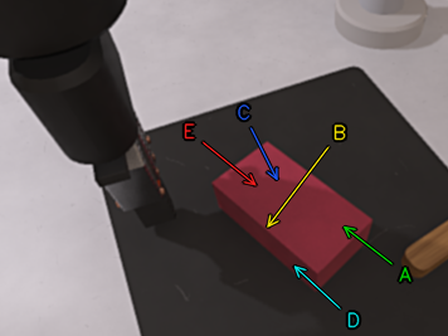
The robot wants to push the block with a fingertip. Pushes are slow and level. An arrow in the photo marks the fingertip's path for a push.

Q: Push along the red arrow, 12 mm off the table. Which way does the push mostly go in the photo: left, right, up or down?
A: right

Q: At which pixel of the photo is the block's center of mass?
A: (290, 212)

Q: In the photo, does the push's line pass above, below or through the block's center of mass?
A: Through it

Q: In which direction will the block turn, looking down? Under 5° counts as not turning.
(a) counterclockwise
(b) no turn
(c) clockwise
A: b
